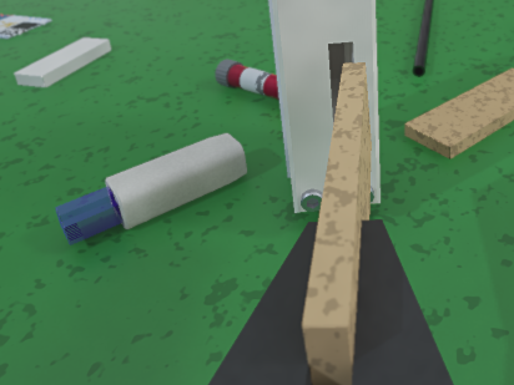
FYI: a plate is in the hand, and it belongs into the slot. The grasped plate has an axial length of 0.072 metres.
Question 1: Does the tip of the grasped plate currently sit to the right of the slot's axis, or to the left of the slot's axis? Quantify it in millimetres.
Right, 2 mm

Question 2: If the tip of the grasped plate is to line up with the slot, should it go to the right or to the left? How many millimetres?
Left, 2 mm

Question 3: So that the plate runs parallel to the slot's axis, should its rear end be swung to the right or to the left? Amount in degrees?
Right, 9 degrees

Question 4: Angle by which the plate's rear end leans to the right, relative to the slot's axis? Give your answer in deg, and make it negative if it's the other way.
-9
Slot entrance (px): (342, 84)
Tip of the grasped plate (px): (357, 104)
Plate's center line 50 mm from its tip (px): (345, 256)
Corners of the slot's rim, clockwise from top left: (327, 43), (353, 41), (356, 122), (333, 125)
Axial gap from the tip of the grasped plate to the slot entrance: 12 mm
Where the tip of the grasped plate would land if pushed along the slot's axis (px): (352, 83)
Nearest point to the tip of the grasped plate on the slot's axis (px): (347, 105)
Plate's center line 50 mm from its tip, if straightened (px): (397, 252)
